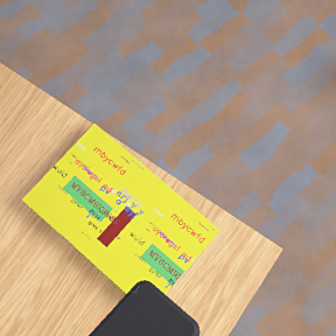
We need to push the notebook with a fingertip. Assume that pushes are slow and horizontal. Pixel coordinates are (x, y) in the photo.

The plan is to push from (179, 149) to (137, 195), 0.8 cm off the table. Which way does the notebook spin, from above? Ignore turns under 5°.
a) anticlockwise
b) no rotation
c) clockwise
b
